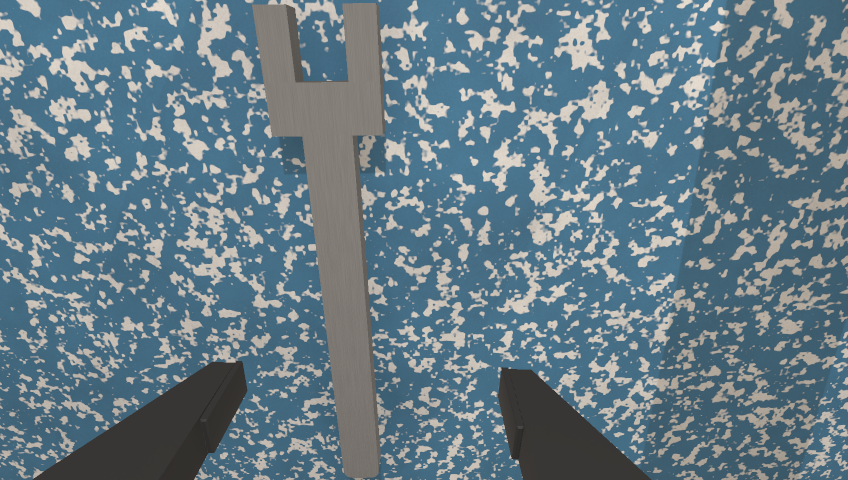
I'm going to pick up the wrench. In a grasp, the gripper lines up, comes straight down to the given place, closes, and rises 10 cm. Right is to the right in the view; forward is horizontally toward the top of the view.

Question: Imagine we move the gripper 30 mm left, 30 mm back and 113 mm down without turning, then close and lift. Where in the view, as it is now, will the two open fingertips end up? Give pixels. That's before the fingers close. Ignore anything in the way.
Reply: [282, 269] and [399, 272]

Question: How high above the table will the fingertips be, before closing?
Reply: 8 mm

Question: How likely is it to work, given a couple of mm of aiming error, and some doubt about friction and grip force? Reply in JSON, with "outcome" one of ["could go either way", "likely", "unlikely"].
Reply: {"outcome": "likely"}
